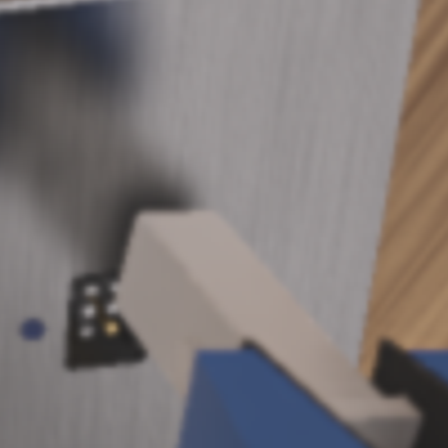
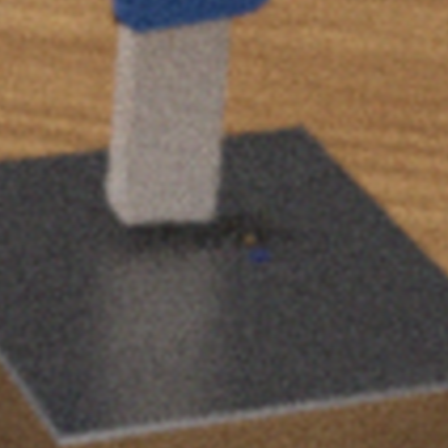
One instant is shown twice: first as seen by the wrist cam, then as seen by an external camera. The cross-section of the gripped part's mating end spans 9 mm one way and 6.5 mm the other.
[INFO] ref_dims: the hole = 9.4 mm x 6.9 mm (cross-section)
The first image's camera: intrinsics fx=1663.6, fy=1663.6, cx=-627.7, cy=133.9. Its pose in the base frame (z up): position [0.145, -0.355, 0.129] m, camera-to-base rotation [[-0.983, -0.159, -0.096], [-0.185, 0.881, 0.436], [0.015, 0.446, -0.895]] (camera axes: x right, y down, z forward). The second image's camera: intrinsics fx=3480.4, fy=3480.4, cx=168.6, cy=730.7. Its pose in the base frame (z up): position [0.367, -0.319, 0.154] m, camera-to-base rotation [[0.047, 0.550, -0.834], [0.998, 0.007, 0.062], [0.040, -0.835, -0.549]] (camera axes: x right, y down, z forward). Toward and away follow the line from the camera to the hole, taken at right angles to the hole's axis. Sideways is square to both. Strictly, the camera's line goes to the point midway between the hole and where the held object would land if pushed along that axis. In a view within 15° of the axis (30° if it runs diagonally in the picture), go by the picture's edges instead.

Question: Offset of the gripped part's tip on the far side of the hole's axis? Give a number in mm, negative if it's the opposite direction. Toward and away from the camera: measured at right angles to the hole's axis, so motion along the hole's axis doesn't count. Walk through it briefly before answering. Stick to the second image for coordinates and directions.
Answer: The second image: tip at [160, 209], hole at [234, 229]
The first image: tip at [164, 258], hole at [109, 319]
Let g be the gap along the axis, d the offset away from the second image's camera, and s the offset to the right in the second image
s ≈ -7.0 mm
In the second image it looks 1.6 mm out along the axis: 0.91 g + 0.42 d + 0.01 s = 1.6
In the first image it looks 6.1 mm across the axis (right is positive): 0.58 d - 0.82 s = 6.1
Solving: g = 1.5 mm, d = 0.6 mm
=> 0.6

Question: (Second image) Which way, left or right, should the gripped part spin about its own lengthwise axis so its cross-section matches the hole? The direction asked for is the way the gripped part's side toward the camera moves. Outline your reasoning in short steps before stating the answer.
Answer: Across its tip, its midline runs from [113, 210] to [206, 207]
Matched to the hole, that would run from [115, 212] to [205, 205]
So it's rolled about 7° left
=> Right

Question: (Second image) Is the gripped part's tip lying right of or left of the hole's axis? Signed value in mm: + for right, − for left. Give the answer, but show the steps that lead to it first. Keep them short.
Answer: Tip at [160, 209], hole at [234, 229]
Gap along the axis ≈ 1.5 mm
Pushed straight in, it lands at [159, 223]
Its miss has a component of 75.3 px left
Scale that way ≈ 10.68 px/mm
Offset = 75.3 / 10.68 = 7.1 mm
=> -7.1
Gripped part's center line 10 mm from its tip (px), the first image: [224, 332]
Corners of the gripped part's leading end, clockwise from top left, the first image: [136, 210], [219, 209], [191, 305], [111, 306]
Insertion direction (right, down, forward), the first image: [-0.02, -0.45, 0.90]
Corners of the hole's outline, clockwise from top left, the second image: [174, 220], [267, 209], [295, 239], [201, 251]
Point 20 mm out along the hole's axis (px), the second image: [245, 27]
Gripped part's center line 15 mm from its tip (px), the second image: [172, 57]
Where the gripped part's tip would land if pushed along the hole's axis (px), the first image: [156, 249]

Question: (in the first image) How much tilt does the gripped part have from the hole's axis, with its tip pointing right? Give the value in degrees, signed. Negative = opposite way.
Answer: 1

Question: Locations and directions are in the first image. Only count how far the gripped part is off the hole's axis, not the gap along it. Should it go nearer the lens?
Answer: No

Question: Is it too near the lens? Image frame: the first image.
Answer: Yes
